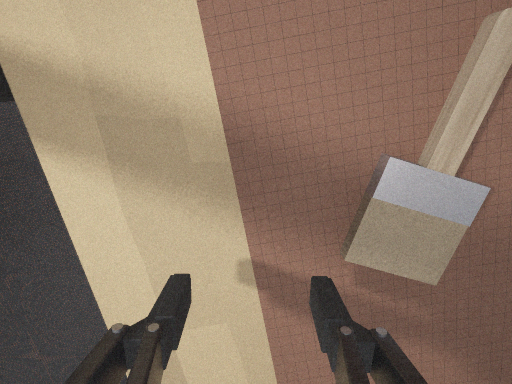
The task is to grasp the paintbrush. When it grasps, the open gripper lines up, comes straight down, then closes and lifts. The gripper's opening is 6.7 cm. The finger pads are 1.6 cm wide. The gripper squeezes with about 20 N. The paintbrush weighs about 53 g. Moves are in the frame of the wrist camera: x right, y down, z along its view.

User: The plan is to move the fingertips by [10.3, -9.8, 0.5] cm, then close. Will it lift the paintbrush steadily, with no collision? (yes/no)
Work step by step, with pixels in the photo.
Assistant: Open fingertips: [370, 115] and [485, 118]
Their height above the table: 0.5 cm
Way in: clear.
The fingers overlap it by 0.7 cm from their tips.
Width at the pads: 1.8 cm
Once gripped, the pads press on it head-on.
Weight: about 53 g
Center of mass: [427, 185], 4.3 cm horizontally from the middle of where it's gripped
The pads can hold that.
Answer: yes
